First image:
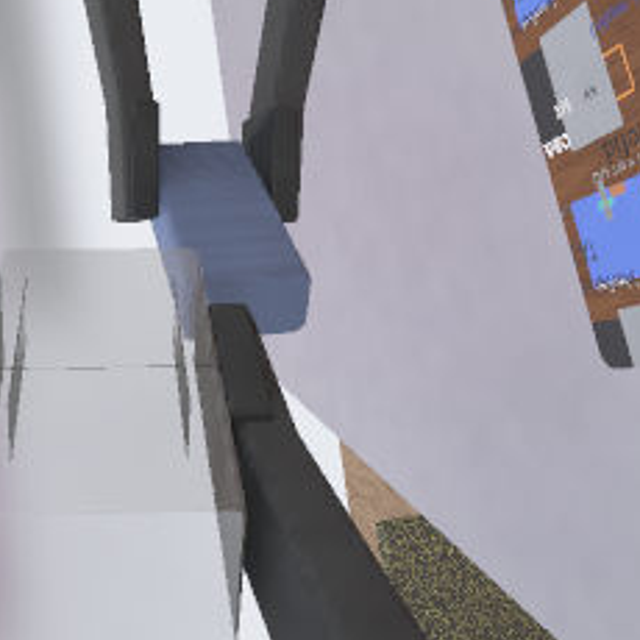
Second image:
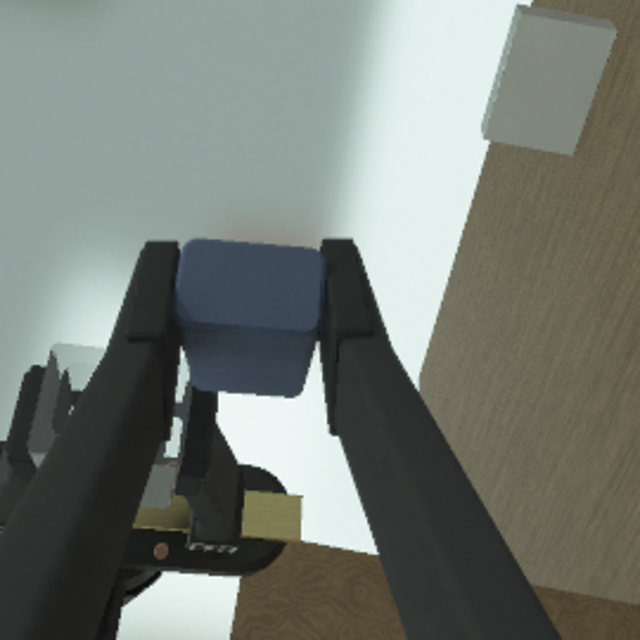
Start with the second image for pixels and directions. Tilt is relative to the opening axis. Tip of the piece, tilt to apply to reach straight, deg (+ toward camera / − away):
5°
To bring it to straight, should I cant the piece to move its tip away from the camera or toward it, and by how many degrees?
Tip toward the camera, 5°
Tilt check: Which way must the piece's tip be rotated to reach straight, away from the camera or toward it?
The tip must be rotated 5° toward the camera.
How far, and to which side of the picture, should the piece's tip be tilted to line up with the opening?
6° to the left
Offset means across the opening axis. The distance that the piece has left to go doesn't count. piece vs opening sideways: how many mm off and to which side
27.4 mm, right
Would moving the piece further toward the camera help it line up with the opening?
Yes
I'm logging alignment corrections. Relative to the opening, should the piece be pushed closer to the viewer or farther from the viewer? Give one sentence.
It should be pushed closer to the viewer.
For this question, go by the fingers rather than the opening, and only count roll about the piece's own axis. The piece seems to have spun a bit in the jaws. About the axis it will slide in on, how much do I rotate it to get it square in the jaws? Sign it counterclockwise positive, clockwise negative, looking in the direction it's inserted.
6°
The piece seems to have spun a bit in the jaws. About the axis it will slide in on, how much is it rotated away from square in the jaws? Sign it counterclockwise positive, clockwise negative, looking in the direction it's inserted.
-6°
